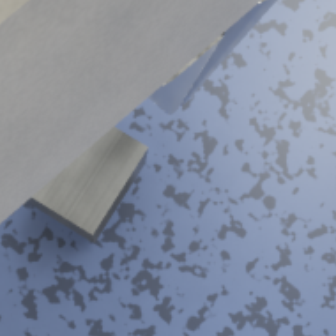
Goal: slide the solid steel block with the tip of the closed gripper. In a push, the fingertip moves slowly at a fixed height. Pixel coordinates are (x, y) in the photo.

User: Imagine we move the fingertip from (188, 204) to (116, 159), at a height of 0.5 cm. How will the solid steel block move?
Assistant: It slides, and turns counterclockwise by about 40° (seen from above).

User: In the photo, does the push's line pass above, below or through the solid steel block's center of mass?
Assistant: Above it

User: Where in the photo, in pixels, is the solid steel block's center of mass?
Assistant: (89, 178)

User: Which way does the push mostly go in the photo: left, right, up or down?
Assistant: left
